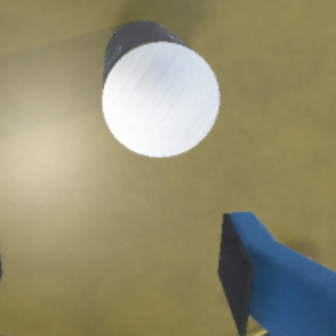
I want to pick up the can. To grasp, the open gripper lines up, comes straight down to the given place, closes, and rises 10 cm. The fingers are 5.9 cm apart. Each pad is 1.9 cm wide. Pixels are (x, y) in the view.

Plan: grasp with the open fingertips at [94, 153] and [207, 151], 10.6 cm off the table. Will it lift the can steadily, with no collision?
No
